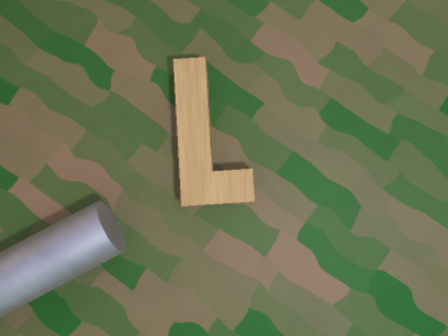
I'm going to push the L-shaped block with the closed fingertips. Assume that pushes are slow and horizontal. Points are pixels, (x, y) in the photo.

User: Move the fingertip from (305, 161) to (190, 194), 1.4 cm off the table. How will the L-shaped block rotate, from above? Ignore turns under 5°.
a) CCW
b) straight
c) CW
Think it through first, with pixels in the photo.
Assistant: In the photo, it goes mostly left.
The center of mass is at (203, 143).
The push's line passes below the center of mass.
Pushing left, below the center of mass, turns it clockwise.
Answer: c
